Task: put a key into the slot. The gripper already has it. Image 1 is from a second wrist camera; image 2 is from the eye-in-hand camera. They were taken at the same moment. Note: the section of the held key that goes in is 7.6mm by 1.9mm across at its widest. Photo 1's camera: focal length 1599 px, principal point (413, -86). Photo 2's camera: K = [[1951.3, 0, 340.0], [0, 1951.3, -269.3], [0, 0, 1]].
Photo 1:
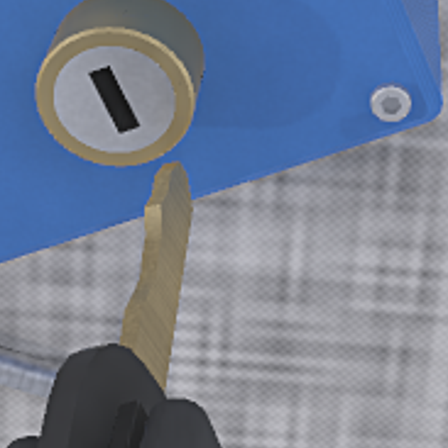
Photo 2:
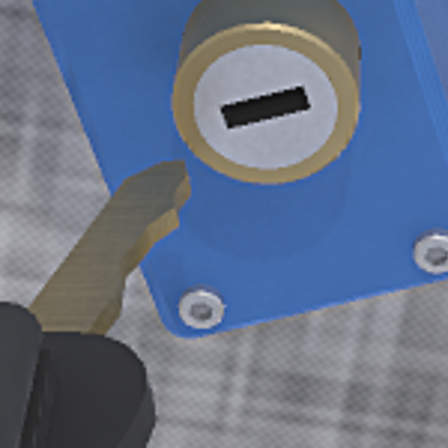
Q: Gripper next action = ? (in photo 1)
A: Swing the key's rear end 4° left and 16° toward the camera, pivoting on its tip. Turn it 3° counterclockwise, as seen from its rear end. Shift the key 8.7 mm left and 5.7 mm toward the camera. Then push it straight in.
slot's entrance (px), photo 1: (114, 99)
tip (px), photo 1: (175, 169)
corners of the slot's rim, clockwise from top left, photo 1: (88, 72), (109, 65), (140, 126), (119, 133)
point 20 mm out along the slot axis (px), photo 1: (81, 196)
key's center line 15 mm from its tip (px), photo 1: (157, 274)
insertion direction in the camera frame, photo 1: [-0.01, -0.38, 0.92]
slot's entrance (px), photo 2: (265, 107)
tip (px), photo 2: (175, 169)
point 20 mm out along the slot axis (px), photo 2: (252, 235)
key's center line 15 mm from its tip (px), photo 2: (112, 258)
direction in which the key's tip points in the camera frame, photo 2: [0.30, -0.32, 0.90]
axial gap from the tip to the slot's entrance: 1.6 mm
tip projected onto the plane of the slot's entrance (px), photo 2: (177, 160)
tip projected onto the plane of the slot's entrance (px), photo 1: (177, 161)

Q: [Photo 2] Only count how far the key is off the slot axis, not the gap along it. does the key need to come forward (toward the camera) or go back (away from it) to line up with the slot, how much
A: forward, 7.1 mm

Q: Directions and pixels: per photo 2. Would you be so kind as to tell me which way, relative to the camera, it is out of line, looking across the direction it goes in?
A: Away from the camera
